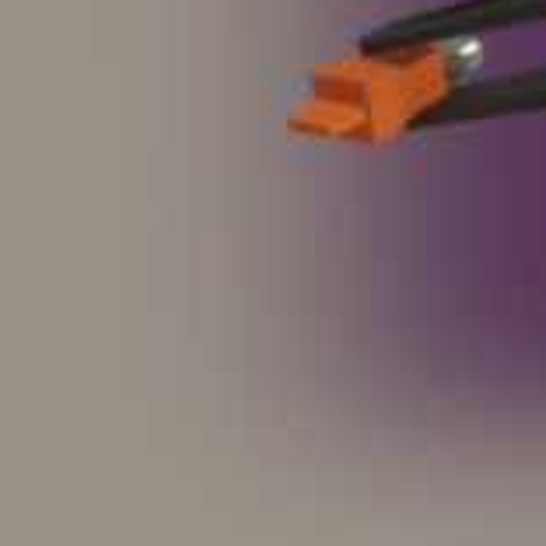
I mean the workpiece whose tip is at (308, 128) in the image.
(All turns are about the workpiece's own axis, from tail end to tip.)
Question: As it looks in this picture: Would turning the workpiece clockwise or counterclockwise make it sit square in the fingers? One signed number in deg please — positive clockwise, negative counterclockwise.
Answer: -20
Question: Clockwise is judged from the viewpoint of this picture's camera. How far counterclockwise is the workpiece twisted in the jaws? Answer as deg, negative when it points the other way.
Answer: -20
